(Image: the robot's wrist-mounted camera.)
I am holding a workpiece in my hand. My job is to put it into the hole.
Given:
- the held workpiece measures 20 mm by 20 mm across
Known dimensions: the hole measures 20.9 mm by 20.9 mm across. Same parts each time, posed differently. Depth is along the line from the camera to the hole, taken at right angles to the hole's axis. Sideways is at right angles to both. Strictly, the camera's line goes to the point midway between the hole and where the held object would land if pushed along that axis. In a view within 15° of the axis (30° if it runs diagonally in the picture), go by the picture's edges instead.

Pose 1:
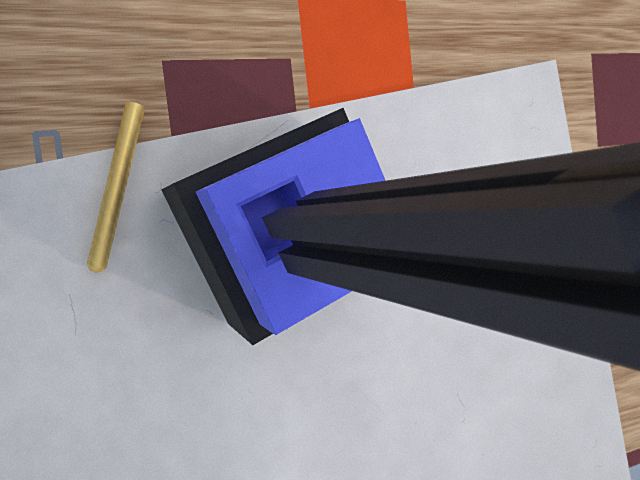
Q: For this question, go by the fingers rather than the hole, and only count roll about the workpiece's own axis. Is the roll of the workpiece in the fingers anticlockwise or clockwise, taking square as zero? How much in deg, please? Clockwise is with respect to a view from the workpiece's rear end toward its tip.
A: 0°

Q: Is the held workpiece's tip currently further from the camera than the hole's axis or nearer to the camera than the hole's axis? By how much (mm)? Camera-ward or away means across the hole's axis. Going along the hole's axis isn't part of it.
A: Further, 3.7 mm
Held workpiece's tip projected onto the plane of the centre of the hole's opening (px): [291, 231]

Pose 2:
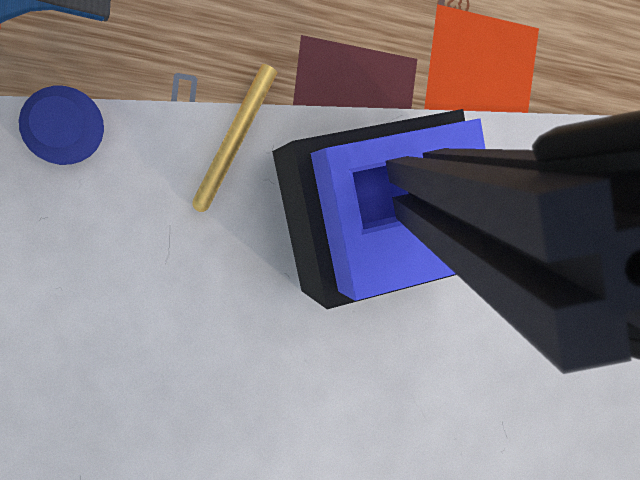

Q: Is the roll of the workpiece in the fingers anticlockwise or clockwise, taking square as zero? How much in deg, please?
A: Clockwise, 12°

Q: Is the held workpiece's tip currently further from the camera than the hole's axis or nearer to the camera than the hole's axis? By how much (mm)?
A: Further, 7.0 mm
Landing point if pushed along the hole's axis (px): [404, 184]

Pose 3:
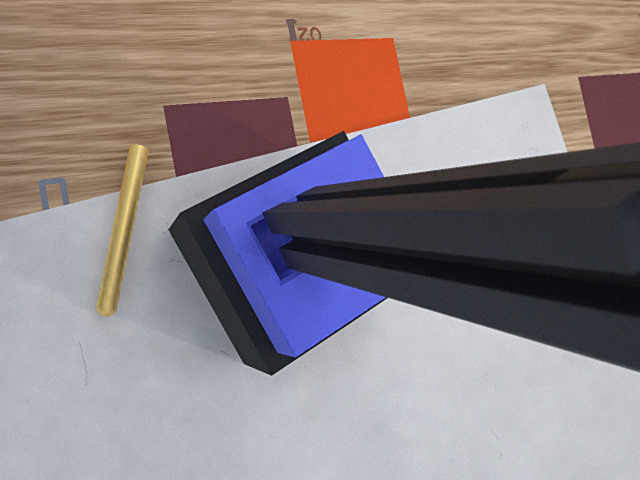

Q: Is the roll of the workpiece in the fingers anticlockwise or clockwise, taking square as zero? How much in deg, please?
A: 0°

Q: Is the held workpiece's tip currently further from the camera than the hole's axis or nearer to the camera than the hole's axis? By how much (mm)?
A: Further, 2.2 mm
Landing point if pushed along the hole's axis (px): [295, 229]

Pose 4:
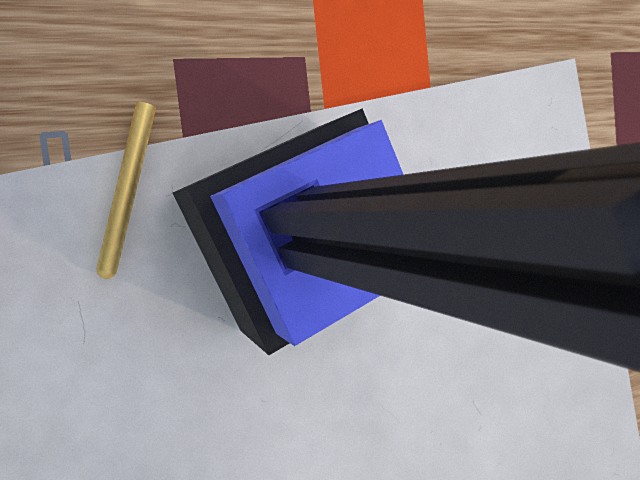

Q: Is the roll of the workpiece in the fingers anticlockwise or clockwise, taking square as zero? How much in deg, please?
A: 0°

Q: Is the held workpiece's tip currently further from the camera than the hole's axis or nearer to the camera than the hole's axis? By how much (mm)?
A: 0.0 mm
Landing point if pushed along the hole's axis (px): [301, 227]

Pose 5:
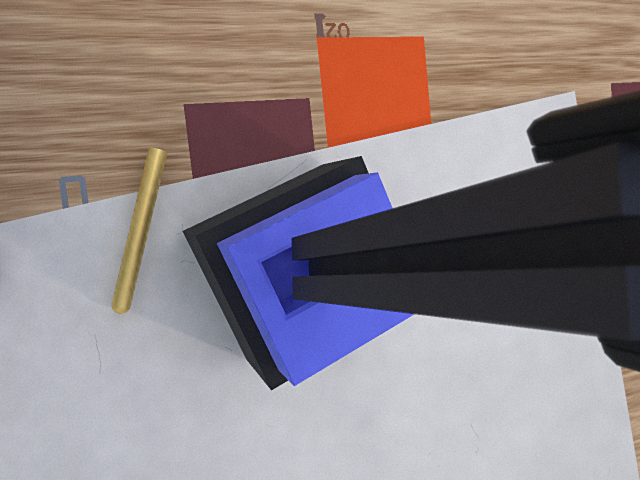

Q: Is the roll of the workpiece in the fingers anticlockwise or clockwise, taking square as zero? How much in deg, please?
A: Clockwise, 26°

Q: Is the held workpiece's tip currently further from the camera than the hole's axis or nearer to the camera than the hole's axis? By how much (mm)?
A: Further, 1.7 mm
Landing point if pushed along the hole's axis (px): [309, 264]

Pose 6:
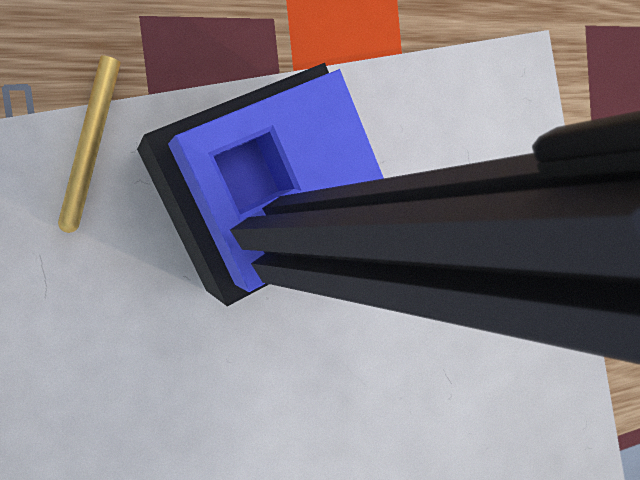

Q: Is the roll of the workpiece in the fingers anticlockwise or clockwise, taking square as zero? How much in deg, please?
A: Anticlockwise, 7°

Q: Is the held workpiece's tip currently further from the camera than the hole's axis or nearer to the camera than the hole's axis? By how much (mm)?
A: Further, 1.6 mm
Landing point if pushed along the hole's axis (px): [265, 238]

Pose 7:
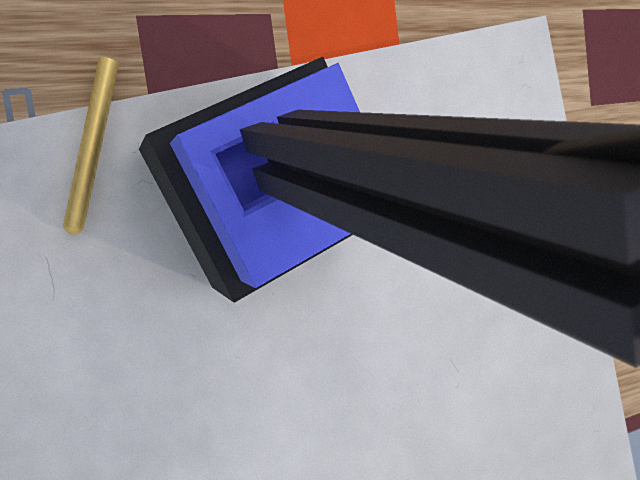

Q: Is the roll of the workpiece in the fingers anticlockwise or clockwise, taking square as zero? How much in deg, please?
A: Clockwise, 4°

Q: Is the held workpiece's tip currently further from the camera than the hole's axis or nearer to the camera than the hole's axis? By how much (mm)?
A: Further, 5.6 mm
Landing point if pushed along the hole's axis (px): [270, 153]

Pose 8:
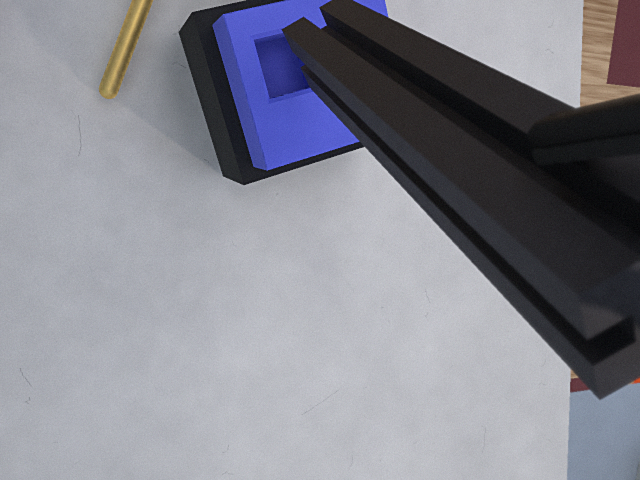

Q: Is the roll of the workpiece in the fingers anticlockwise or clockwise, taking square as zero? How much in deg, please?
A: Anticlockwise, 7°

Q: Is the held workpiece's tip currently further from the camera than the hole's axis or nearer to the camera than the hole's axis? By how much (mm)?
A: Further, 1.2 mm
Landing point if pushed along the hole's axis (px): [291, 56]
